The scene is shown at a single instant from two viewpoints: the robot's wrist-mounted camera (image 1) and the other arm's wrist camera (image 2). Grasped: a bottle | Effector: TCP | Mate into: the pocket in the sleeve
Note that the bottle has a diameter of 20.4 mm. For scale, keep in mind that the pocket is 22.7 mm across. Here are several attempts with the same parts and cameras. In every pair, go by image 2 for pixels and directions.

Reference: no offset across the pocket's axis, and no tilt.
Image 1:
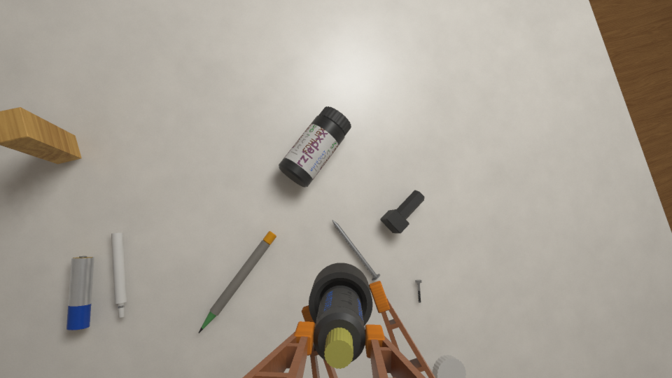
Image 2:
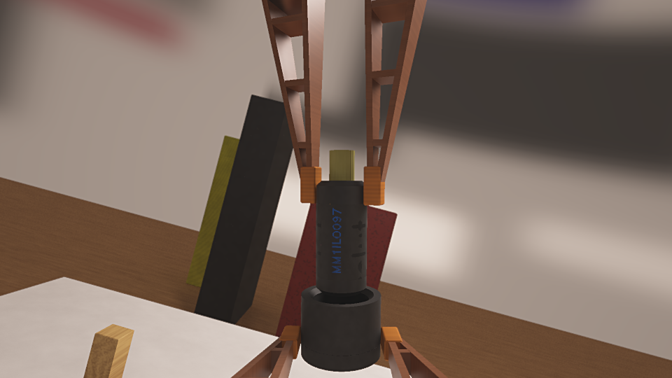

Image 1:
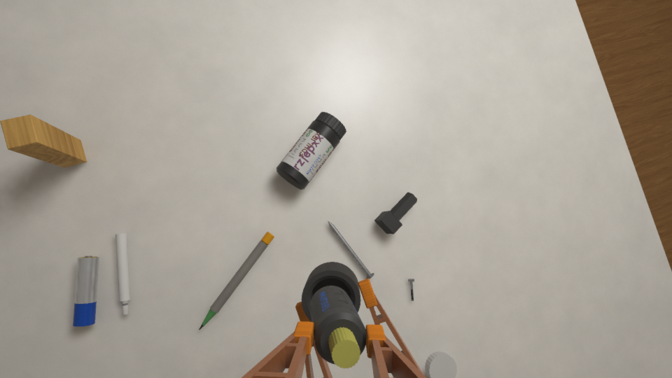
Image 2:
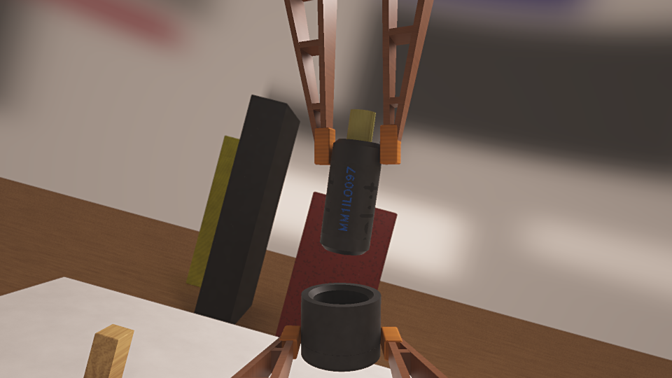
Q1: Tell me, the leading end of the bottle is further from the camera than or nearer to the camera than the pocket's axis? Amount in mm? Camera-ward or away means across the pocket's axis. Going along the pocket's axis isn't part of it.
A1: Further, 2.4 mm

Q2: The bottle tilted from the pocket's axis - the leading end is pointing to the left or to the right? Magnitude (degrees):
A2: Left, 7.4°
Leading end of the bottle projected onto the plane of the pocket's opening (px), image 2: (343, 291)

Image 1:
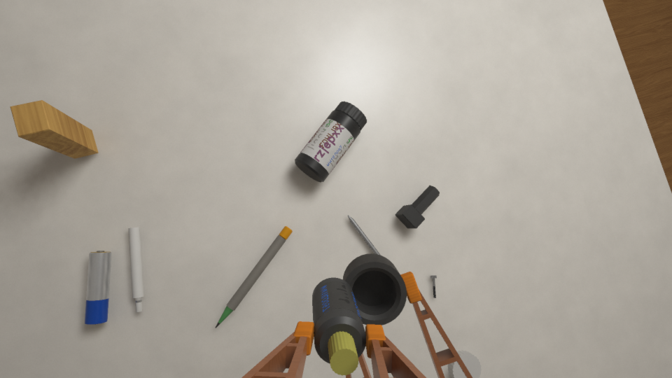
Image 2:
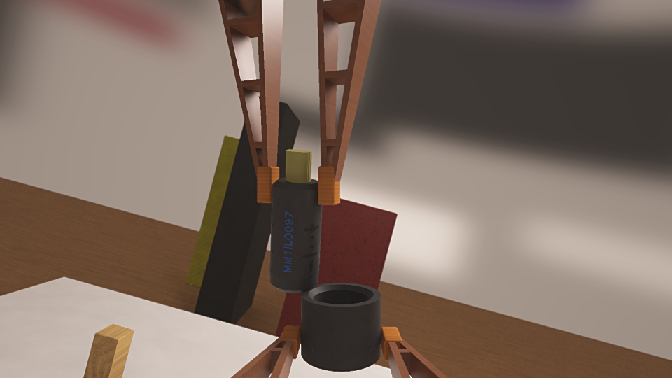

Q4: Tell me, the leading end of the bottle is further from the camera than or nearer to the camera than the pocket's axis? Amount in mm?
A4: Further, 7.8 mm

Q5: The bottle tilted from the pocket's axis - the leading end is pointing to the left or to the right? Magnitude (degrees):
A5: Left, 2.5°
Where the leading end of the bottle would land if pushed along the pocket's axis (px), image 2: (294, 288)
